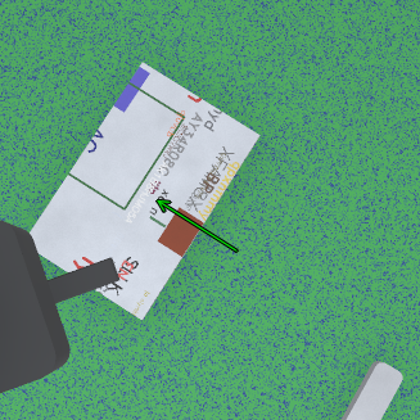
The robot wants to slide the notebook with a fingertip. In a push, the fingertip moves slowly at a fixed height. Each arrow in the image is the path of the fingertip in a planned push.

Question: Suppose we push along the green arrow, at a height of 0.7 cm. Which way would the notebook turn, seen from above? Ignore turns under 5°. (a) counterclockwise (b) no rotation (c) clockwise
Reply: b
